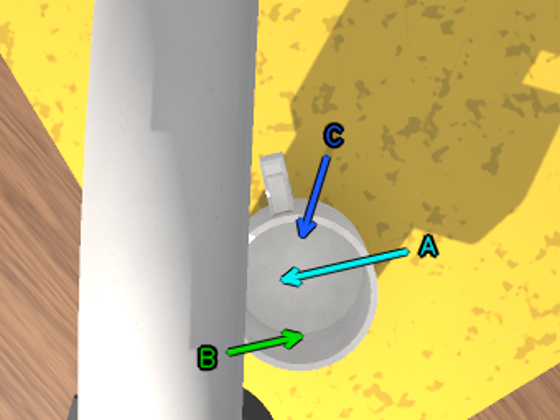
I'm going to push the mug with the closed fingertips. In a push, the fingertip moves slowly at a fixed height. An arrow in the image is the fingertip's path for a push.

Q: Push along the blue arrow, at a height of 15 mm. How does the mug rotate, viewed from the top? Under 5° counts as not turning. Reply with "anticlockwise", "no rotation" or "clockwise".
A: no rotation
